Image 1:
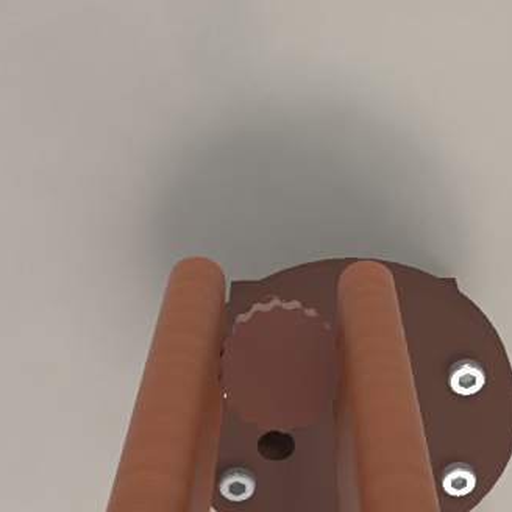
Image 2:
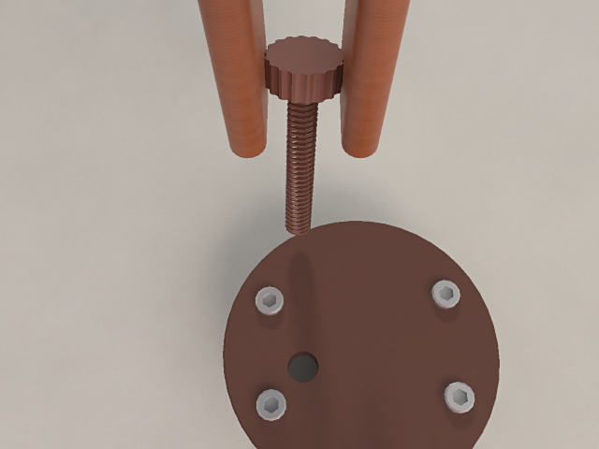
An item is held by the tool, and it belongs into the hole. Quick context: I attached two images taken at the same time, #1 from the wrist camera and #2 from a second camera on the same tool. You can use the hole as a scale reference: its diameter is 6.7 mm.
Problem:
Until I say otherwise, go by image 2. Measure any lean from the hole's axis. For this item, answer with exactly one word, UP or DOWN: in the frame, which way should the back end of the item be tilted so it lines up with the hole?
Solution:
DOWN

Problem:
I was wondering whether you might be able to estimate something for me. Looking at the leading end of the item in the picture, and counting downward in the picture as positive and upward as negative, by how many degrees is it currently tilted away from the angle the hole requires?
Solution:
+24.8°

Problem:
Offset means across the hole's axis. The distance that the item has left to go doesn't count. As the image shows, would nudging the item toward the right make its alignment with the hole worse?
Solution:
No

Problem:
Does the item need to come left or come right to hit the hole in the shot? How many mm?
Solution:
Right, 1.2 mm

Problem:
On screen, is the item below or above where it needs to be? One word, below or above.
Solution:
above

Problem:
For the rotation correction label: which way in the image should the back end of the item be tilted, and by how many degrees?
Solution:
Left, 2.1°
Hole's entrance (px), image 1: (276, 445)
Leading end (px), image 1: (272, 313)
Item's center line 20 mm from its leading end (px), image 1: (275, 335)
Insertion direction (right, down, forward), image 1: [-0.05, -0.39, 0.92]
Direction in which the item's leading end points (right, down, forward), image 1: [-0.11, 0.03, 0.99]
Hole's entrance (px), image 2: (303, 366)
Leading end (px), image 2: (297, 226)
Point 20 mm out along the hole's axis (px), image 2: (303, 352)
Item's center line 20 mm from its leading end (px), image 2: (300, 156)
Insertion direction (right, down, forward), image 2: [0.00, 0.36, 0.93]
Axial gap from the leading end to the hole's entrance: 4.8 mm
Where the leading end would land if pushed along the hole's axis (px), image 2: (298, 234)
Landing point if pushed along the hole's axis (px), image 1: (273, 296)

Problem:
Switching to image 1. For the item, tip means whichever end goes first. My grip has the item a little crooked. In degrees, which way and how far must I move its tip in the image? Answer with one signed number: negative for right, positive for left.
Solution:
-1.9°

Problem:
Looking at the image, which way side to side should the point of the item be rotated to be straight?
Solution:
Right
